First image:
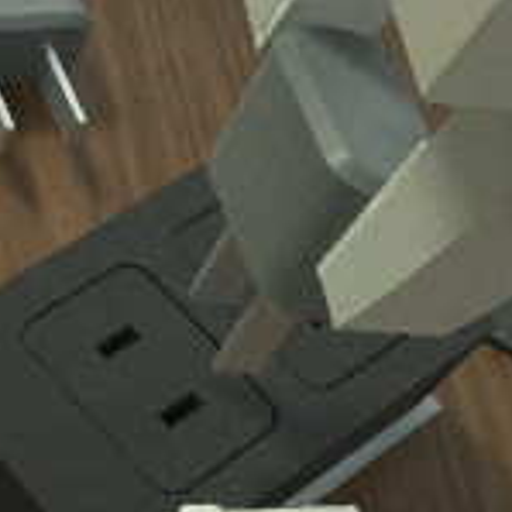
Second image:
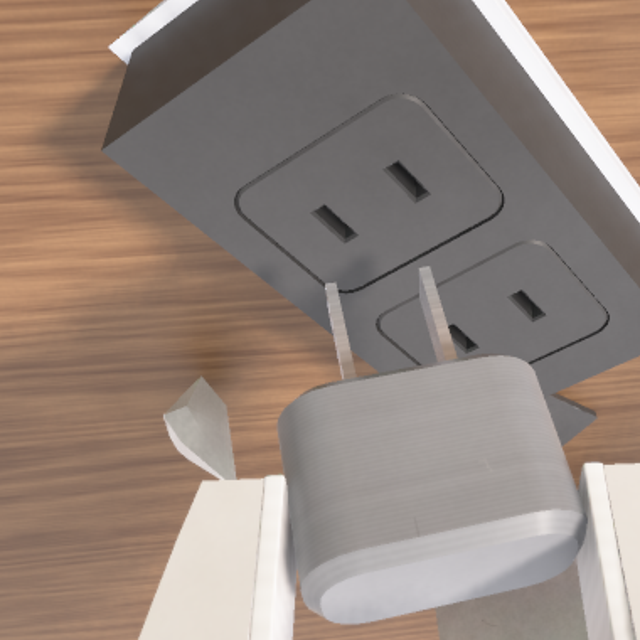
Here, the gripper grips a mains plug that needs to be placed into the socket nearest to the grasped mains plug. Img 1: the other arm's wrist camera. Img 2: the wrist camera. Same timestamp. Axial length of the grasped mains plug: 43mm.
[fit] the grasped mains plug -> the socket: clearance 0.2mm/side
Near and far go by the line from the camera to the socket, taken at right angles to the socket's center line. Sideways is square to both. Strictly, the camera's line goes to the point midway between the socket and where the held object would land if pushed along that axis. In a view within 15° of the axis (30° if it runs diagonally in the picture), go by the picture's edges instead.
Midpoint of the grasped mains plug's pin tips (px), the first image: (221, 334)
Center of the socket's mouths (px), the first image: (150, 375)
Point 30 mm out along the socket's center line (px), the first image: (240, 257)
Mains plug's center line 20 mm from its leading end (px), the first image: (286, 232)
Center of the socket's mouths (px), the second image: (370, 203)
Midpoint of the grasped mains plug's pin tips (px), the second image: (378, 288)
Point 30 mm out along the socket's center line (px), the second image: (368, 373)
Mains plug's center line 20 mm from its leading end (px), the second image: (408, 408)
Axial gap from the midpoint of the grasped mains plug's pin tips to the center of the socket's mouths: 10.3 mm
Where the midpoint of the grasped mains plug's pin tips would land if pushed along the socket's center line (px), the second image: (378, 236)
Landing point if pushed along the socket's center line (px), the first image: (190, 373)

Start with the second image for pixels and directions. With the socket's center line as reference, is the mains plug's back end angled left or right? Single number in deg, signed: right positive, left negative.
11

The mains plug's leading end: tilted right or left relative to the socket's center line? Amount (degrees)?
11 deg left

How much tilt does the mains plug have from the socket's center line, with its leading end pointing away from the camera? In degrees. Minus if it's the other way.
-3

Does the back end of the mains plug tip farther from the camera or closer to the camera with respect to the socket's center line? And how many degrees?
3 deg farther

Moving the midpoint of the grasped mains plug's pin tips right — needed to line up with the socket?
No

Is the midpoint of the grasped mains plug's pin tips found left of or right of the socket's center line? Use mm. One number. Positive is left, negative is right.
-1.2

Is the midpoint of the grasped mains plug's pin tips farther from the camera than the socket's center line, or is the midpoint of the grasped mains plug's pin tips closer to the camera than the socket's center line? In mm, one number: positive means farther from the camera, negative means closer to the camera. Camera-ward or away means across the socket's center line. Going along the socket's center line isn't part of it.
6.1

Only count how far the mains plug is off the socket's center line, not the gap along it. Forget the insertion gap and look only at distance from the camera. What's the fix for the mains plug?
Move it toward the camera.

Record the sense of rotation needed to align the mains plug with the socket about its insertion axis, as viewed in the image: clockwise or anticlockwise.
anticlockwise

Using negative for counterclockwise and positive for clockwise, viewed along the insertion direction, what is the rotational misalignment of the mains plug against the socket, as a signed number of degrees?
+35°
